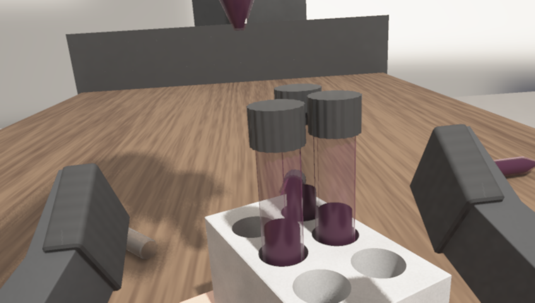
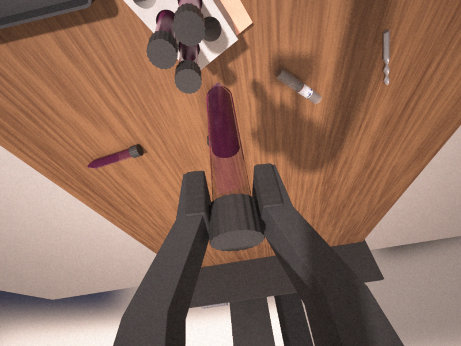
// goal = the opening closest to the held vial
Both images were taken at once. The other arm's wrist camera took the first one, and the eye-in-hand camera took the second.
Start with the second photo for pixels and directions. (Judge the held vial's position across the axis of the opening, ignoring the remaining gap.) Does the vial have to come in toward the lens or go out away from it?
in
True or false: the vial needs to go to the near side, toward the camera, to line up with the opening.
True
